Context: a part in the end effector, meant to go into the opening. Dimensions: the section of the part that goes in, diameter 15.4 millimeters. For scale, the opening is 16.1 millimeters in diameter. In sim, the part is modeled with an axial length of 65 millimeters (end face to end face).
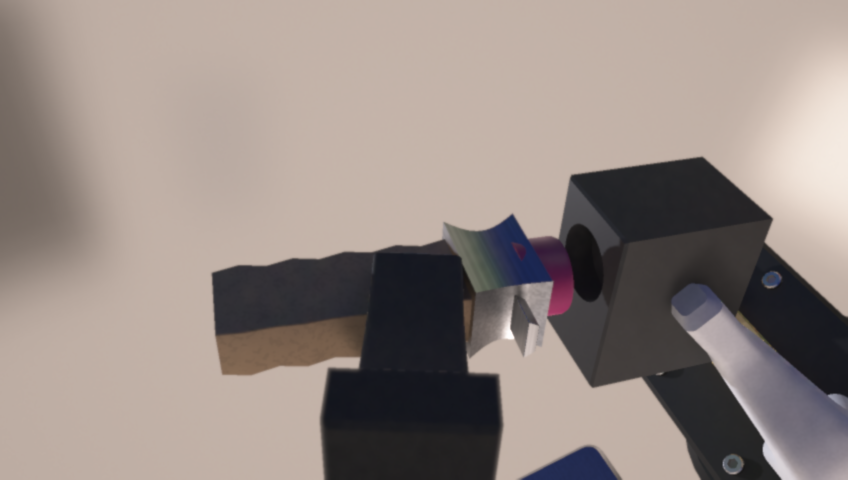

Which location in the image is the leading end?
[557, 274]
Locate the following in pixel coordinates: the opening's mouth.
[583, 263]
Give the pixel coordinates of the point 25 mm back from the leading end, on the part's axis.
[433, 291]
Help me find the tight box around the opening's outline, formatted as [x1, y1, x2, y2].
[565, 223, 603, 302]
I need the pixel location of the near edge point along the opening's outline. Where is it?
[602, 259]
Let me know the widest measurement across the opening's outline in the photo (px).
80 px
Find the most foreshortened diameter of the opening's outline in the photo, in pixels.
36 px
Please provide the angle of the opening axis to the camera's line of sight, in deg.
63°
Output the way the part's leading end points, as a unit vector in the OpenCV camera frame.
[0.97, -0.12, 0.22]
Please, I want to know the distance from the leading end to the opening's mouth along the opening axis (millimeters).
8 mm
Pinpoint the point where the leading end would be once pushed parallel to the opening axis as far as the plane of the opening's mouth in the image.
[592, 268]
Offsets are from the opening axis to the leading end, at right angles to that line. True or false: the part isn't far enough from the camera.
True
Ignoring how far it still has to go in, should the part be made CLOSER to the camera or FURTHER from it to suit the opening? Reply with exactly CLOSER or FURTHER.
FURTHER
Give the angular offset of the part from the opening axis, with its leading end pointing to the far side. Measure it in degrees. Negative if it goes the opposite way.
-3
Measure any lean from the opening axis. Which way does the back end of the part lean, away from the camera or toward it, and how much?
Away from the camera, 3 degrees.
